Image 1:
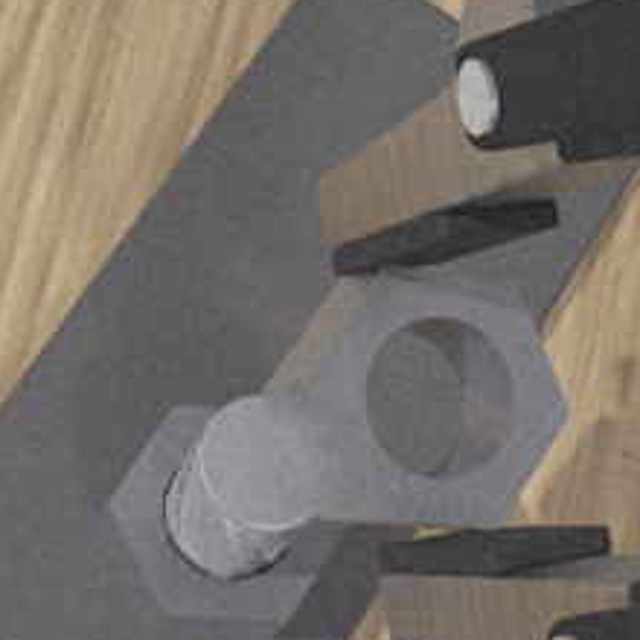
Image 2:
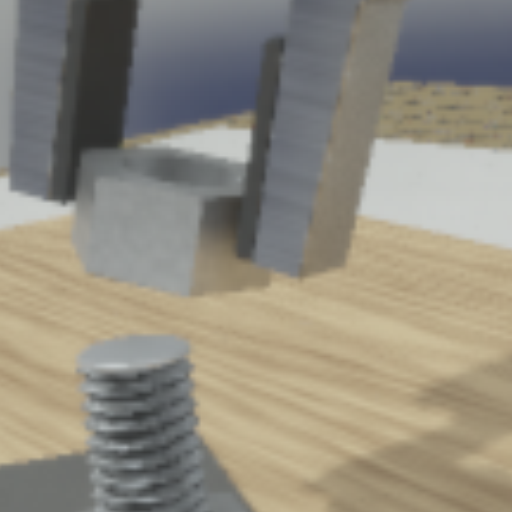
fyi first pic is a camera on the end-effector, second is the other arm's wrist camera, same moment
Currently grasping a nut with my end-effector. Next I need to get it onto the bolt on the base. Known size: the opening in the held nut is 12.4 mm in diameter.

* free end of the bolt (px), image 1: (269,460)
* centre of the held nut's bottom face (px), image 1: (392,405)
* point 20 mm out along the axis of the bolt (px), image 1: (319,392)
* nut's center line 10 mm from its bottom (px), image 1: (440,398)
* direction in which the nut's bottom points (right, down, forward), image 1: [-0.38, 0.07, 0.92]
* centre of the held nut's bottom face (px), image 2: (168,265)
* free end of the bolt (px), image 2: (132,348)
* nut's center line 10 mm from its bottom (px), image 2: (180,172)
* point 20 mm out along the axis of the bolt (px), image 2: (108,152)
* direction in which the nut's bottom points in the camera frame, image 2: [-0.11, 0.88, 0.46]
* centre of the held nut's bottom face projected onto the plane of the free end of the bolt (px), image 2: (175,323)
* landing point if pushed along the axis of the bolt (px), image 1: (374,426)
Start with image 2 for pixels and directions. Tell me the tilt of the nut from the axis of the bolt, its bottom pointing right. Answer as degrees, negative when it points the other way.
-14
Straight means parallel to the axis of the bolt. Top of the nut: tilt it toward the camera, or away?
Away
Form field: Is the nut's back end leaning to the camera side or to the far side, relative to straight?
The back end leans 4° to the camera side.
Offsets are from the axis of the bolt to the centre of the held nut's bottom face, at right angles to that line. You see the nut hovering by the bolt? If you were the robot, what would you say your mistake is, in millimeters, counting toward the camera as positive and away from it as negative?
-8.3 mm
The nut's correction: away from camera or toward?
Toward the camera.
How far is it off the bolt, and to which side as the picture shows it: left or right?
4.6 mm to the right
